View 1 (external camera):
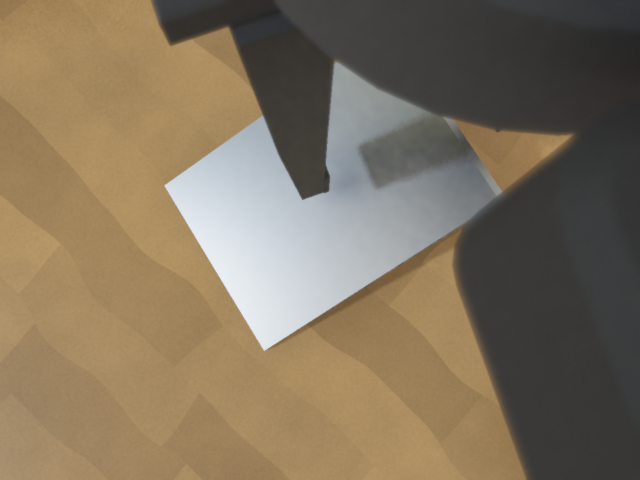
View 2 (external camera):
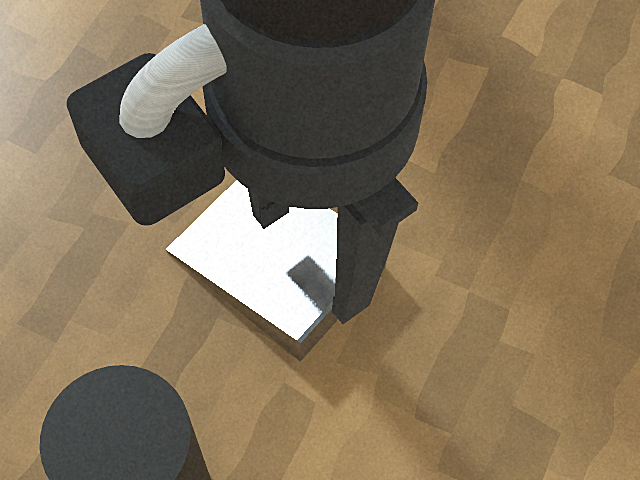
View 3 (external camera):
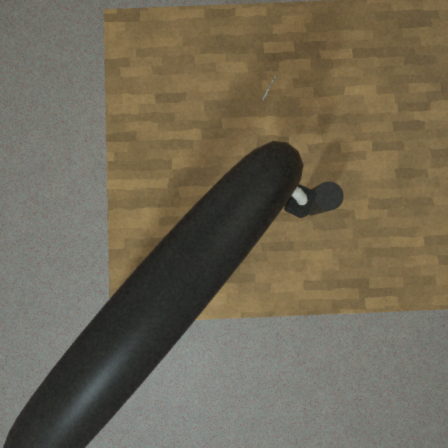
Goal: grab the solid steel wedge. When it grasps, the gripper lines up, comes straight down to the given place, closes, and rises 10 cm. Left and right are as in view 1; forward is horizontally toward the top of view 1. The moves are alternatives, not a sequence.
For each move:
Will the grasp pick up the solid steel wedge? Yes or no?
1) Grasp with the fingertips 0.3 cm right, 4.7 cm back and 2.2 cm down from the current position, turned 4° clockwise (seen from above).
No
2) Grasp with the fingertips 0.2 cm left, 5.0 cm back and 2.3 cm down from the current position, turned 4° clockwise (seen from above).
No
